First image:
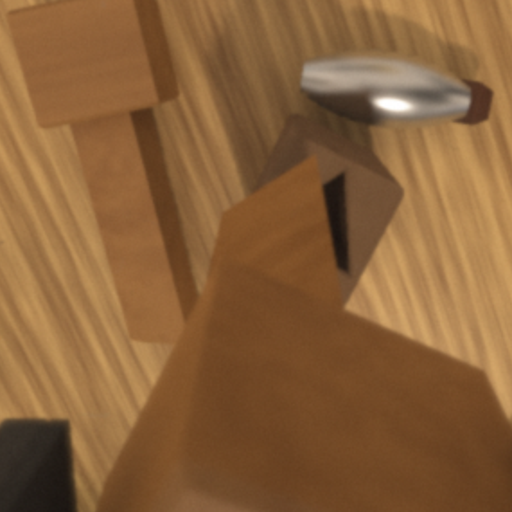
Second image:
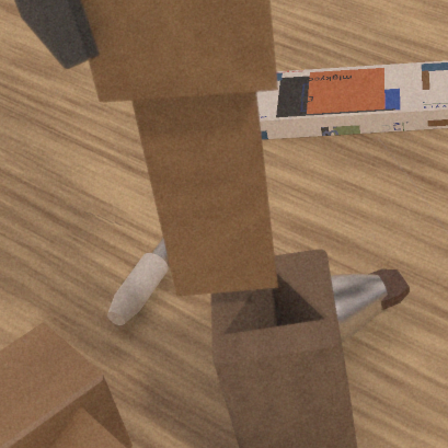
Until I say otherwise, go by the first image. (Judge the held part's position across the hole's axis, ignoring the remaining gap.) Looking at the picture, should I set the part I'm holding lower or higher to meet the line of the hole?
lower
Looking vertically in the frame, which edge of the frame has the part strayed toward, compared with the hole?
The top edge
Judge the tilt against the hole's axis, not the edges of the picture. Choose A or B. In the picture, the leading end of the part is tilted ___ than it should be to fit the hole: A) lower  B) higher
B
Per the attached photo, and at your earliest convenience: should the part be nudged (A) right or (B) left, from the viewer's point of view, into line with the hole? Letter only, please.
A
